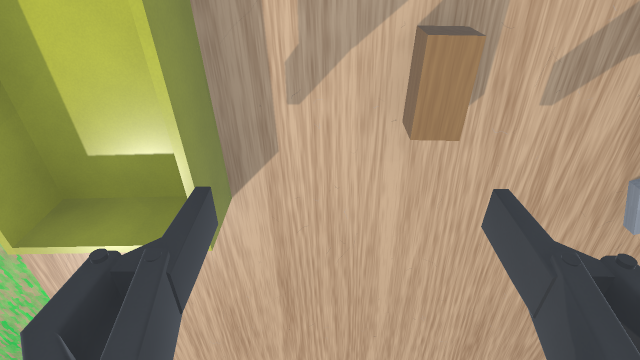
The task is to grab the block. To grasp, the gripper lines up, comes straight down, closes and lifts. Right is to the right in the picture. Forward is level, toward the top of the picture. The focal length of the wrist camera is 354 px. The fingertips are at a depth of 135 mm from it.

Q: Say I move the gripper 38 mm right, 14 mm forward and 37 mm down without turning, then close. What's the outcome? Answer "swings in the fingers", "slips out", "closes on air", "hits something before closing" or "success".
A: success

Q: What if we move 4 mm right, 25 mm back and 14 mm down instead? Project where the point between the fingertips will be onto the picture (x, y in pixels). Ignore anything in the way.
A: (355, 232)

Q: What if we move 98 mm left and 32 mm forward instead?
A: (62, 129)
